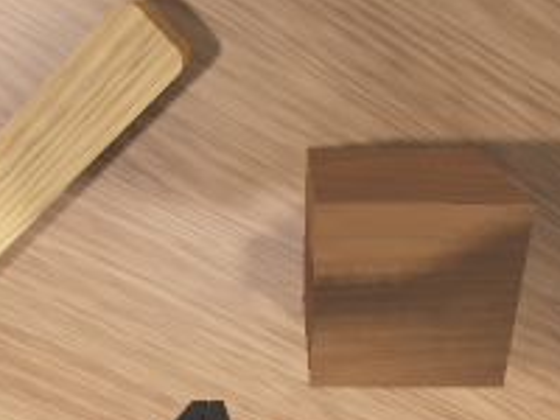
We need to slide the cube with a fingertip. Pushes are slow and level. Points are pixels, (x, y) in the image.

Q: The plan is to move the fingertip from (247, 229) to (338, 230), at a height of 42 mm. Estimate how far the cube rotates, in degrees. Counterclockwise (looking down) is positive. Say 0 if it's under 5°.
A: -8
